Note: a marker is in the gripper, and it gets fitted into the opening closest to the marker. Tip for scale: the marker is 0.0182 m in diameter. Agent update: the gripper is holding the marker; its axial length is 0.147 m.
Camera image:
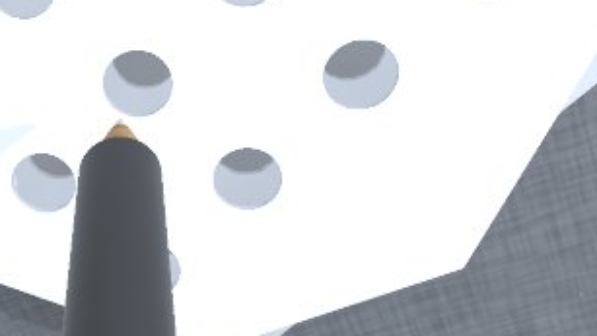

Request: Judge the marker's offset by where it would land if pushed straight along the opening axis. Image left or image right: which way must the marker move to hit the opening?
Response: Image right
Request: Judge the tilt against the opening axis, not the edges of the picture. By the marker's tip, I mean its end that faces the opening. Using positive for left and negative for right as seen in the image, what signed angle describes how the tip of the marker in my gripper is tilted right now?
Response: 5°
